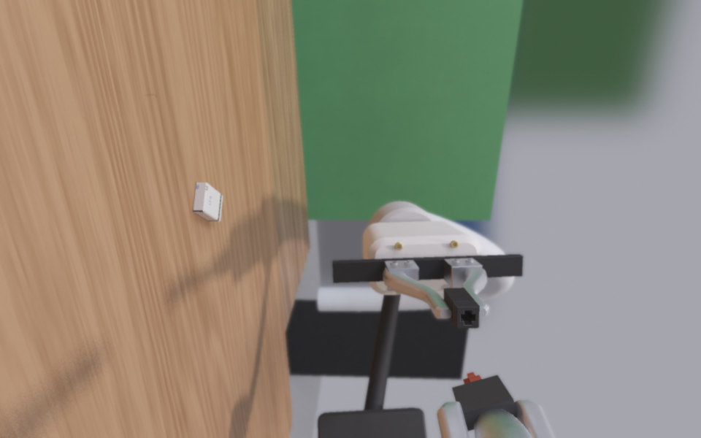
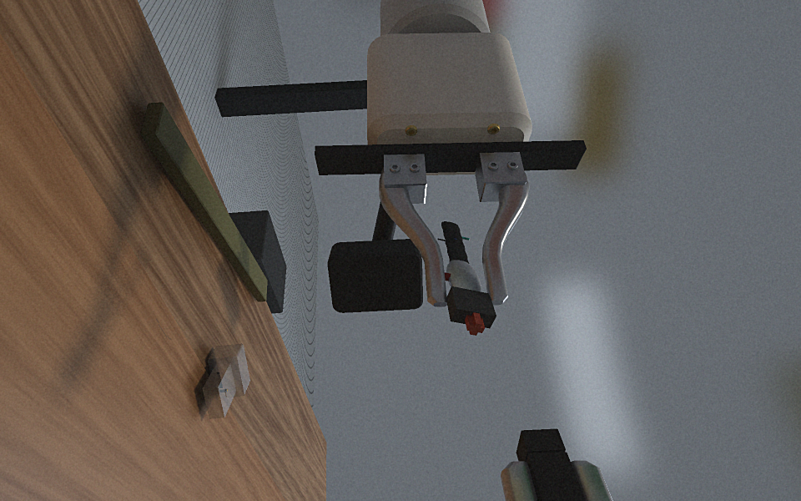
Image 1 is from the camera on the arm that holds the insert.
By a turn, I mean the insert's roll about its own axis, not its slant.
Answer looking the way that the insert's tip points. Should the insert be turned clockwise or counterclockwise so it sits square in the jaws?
Clockwise
